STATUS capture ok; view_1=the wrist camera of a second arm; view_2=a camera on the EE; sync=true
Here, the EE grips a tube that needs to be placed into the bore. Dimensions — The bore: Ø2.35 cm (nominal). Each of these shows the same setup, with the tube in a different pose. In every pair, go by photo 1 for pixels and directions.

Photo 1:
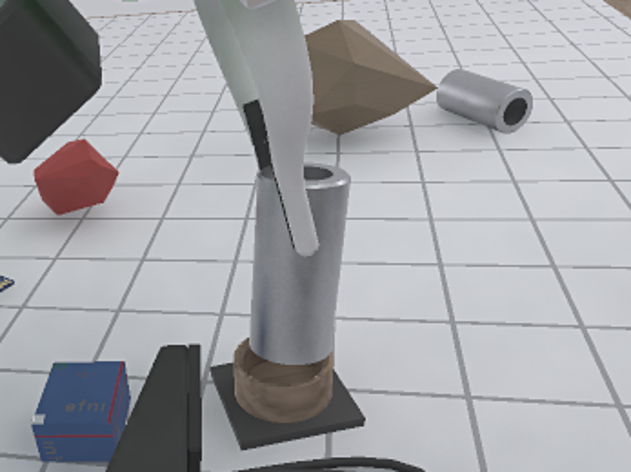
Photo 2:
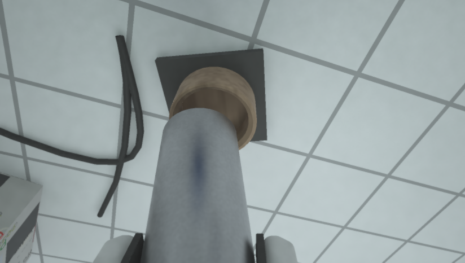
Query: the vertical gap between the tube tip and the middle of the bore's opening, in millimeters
6.4 mm

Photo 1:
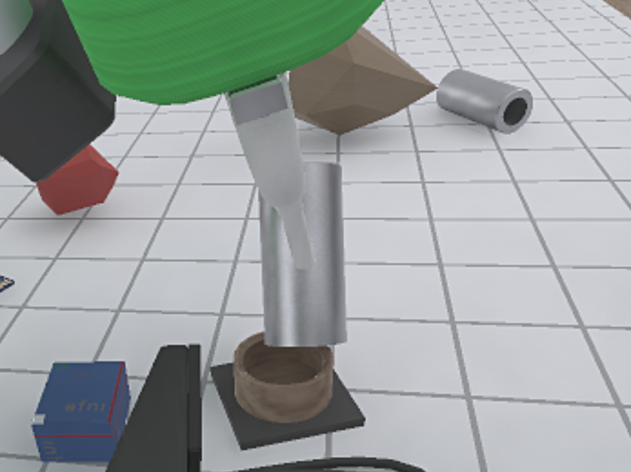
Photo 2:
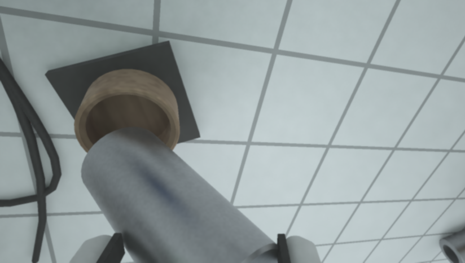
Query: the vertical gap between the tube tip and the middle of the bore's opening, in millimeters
5.8 mm

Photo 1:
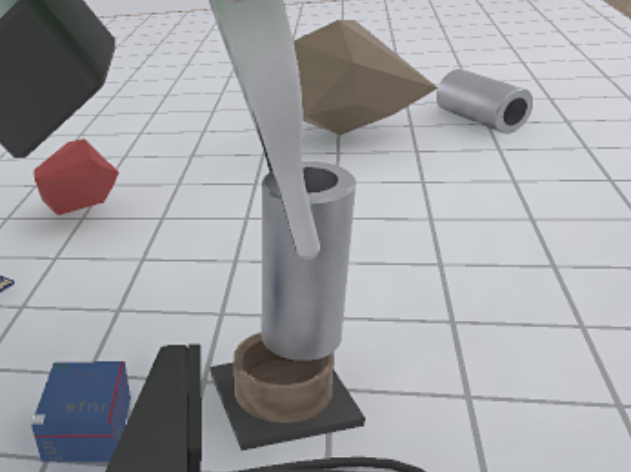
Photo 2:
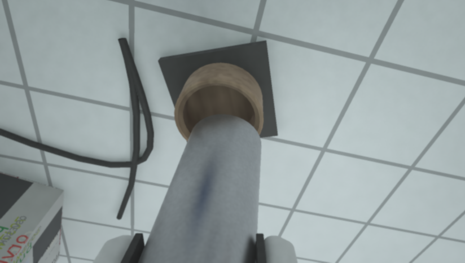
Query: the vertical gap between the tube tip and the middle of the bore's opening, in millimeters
5.1 mm
